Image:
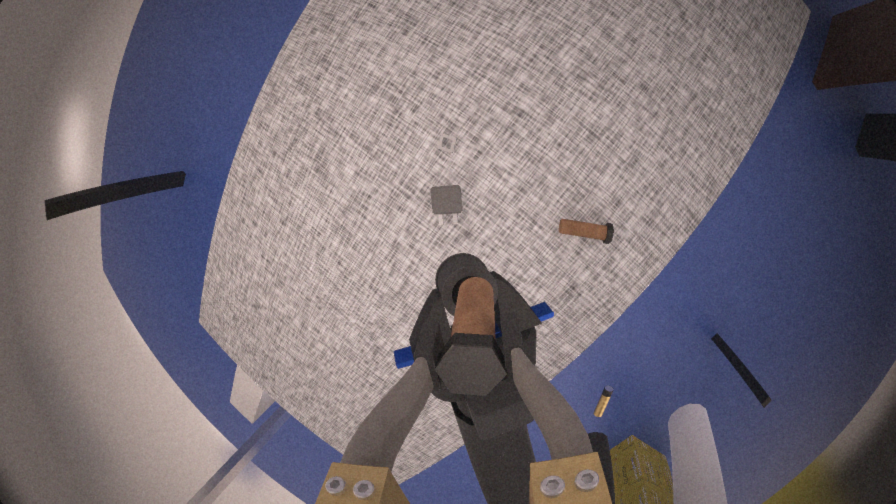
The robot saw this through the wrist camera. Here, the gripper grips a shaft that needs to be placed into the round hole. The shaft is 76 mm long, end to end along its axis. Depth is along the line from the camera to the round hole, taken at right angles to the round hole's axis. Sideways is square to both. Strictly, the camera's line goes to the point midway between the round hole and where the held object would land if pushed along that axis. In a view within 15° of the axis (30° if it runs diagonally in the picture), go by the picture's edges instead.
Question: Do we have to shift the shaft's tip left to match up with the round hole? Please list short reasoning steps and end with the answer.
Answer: Tip at (476, 291), round hole at (470, 294)
Gap along the axis ≈ 3.6 mm
Pushed straight in, it lands at (474, 289)
Its miss has a component of 5.9 px right
Scale that way ≈ 1.61 px/mm
Offset = 5.9 / 1.61 = 3.7 mm
Final answer: yes

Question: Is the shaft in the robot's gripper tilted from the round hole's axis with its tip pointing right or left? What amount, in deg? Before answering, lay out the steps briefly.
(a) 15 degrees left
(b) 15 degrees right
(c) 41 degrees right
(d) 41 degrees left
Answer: Tip at (476, 291)
50 mm back along its center line: (473, 336)
If it were straight, that would be at (497, 324)
The difference has a component of 27.0 px left
At about 2.14 px/mm, that's 27.0 / 2.14 = 12.6 mm
Its back end leans asin(12.6 / 50) = 15° that way, so its tip points right
Final answer: b

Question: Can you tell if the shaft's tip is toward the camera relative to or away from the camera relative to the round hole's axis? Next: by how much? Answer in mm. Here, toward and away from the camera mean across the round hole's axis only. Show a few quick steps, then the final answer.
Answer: Tip at (476, 291), round hole at (470, 294)
Gap along the axis ≈ 3.6 mm
Pushed straight in, it lands at (474, 289)
Its miss has a component of 1.4 px toward the camera
Scale that way ≈ 1.49 px/mm
Offset = 1.4 / 1.49 = 0.9 mm
Final answer: toward, 0.9 mm
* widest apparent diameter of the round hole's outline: 38 px
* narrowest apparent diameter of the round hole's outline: 35 px
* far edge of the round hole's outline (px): (479, 308)
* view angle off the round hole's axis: 22 degrees
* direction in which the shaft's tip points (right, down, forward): [0.11, -0.31, 0.94]
